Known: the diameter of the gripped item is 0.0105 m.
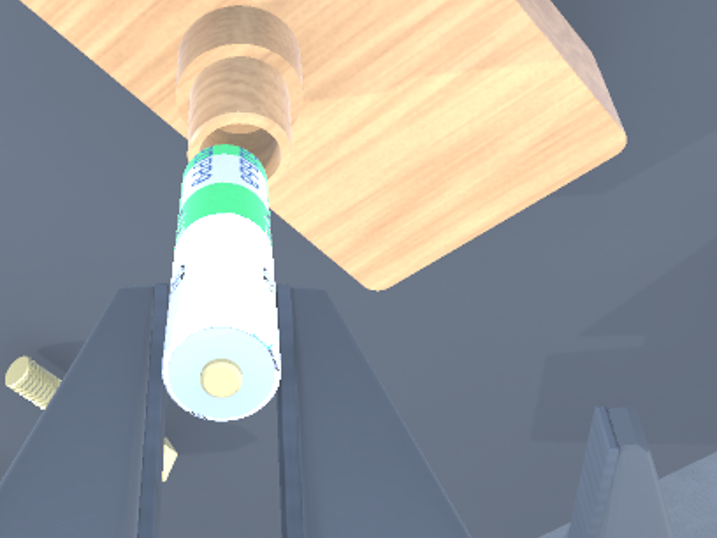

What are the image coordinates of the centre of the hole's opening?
(240, 156)

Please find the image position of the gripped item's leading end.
(224, 183)

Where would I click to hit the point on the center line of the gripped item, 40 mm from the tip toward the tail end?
(221, 350)

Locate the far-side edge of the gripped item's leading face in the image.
(225, 220)

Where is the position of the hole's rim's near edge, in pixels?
(240, 123)

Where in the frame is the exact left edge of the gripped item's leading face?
(184, 183)

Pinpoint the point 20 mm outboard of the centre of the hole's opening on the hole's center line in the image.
(240, 262)

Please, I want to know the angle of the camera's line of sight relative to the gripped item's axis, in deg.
22°

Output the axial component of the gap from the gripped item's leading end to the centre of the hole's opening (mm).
10 mm

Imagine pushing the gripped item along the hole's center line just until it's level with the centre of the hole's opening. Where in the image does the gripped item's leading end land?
(225, 134)

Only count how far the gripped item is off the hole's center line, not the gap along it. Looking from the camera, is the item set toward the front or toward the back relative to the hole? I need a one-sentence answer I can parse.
It is set toward the front.

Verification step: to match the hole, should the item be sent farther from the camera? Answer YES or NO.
YES

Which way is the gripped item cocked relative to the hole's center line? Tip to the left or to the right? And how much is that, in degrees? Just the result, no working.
0°

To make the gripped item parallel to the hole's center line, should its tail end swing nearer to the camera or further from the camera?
Further

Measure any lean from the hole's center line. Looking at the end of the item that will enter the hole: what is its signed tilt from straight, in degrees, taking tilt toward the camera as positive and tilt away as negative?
-18°
